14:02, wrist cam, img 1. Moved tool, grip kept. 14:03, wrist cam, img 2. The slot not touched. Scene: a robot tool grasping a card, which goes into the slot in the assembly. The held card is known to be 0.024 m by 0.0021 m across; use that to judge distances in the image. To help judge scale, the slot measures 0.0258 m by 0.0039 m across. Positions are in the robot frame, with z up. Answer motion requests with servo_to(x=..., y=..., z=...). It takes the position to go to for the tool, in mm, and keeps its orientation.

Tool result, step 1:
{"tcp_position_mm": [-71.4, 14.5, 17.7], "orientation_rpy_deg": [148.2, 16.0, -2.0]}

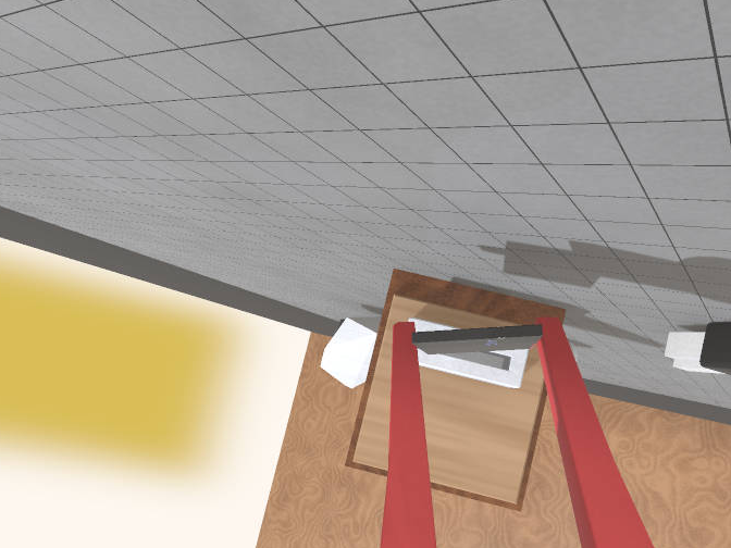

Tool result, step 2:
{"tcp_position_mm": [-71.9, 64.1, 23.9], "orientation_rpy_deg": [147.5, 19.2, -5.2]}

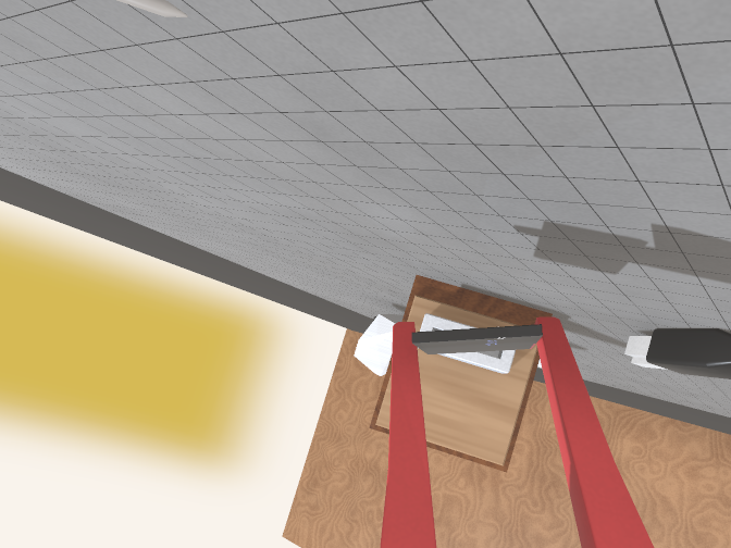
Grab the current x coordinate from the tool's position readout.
-71.9
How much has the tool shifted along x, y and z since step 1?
[-0.5, 49.6, 6.2]
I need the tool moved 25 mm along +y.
servo_to(x=-71.9, y=89.1, z=23.9)
